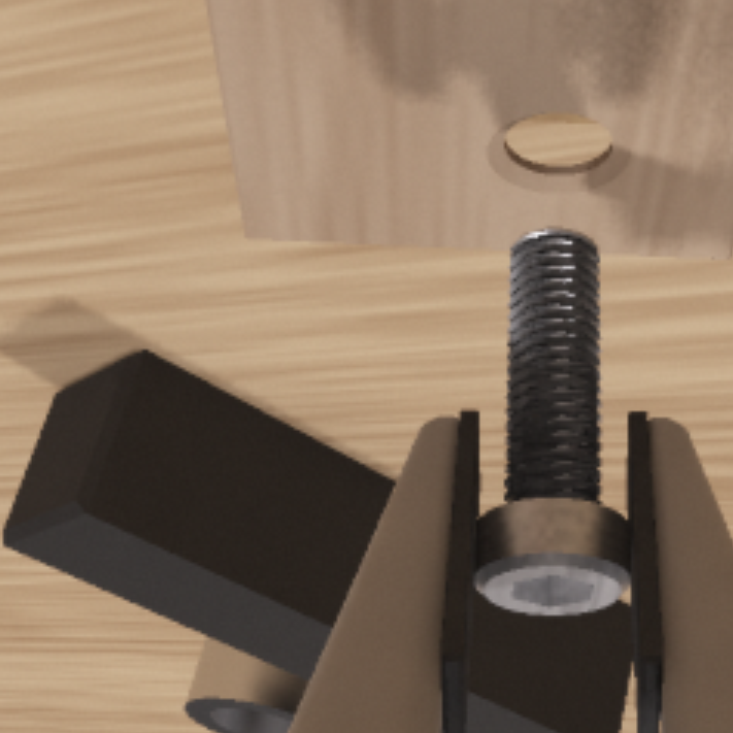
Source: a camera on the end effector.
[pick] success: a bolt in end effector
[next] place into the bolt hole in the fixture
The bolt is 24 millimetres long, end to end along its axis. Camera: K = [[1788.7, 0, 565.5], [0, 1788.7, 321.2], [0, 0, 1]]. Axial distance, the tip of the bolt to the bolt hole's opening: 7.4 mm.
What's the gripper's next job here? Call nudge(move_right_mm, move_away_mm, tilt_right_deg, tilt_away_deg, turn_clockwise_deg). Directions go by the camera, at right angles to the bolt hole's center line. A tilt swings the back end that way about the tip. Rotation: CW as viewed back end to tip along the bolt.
nudge(0.2, -0.2, 0, 0, 0)
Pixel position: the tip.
[554, 249]
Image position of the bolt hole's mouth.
[558, 154]
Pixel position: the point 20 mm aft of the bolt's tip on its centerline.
[552, 535]
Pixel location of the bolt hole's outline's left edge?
[503, 153]
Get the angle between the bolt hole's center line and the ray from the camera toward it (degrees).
56°
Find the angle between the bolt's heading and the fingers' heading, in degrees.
27°
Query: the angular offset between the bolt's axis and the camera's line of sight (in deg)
59°
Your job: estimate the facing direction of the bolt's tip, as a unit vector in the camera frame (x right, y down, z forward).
[0.00, -0.87, 0.49]
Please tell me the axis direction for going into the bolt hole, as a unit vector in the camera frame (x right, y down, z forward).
[0.01, -0.87, 0.49]
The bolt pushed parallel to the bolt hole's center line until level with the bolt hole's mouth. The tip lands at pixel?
[555, 156]
